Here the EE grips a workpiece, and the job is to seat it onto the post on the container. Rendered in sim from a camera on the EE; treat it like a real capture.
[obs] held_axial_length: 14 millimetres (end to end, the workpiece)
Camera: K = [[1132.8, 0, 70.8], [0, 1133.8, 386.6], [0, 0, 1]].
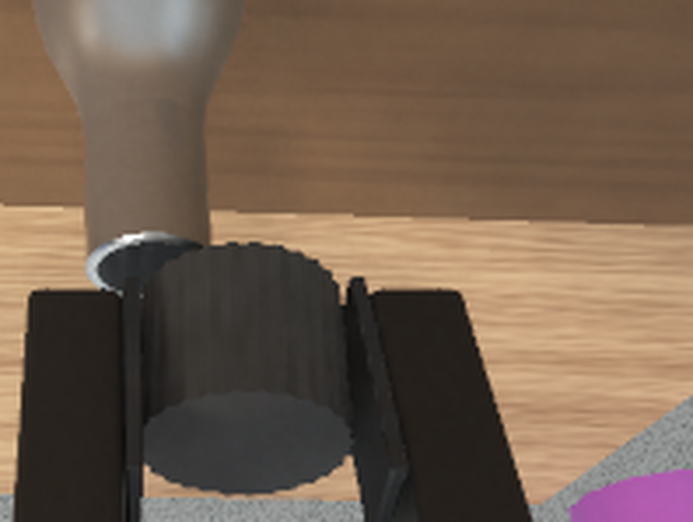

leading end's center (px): [238, 304]
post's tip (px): [149, 269]
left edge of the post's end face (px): [85, 273]
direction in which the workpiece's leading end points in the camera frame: [0.05, -0.85, 0.52]
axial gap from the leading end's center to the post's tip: 3.8 mm
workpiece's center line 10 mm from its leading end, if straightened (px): [246, 408]
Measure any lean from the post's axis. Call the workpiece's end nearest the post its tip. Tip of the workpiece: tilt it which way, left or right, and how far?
2.2° to the left
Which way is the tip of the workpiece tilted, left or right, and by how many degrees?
Right, 2.2 degrees
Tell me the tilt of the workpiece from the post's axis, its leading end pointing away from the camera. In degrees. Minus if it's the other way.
7.7
